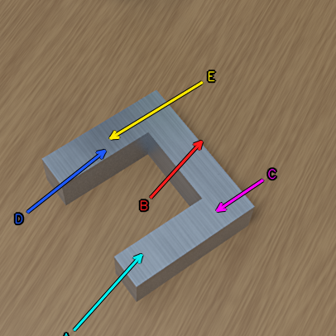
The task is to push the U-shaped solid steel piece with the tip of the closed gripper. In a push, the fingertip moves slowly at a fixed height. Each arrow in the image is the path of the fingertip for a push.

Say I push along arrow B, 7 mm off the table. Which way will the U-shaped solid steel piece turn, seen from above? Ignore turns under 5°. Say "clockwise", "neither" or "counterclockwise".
neither
